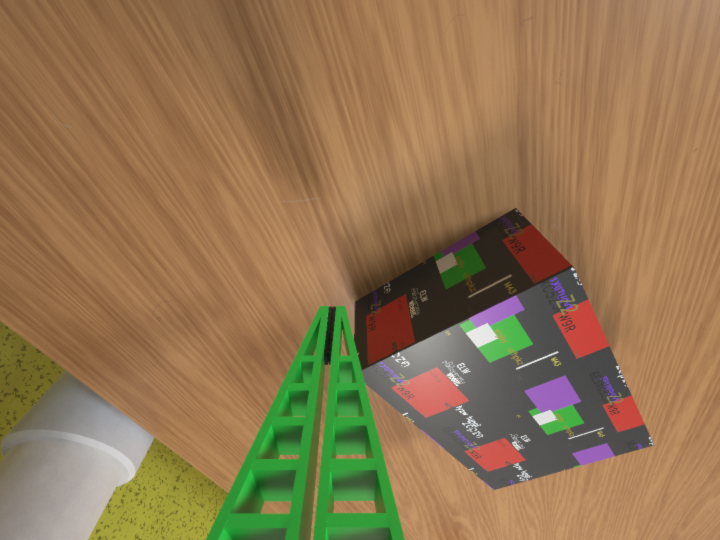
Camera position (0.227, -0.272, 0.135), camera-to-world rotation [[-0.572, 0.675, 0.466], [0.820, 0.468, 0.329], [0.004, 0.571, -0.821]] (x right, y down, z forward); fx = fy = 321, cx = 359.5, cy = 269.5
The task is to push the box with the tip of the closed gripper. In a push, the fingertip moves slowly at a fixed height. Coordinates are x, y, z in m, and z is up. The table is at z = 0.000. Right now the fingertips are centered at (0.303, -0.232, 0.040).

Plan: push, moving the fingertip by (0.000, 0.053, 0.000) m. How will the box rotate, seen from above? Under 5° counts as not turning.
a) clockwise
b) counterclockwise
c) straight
c

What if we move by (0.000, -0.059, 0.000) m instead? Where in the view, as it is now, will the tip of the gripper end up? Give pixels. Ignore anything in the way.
(181, 235)

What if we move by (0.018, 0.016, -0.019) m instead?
(344, 321)

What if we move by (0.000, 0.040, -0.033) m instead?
(402, 300)

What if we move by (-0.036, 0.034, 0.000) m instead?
(461, 290)
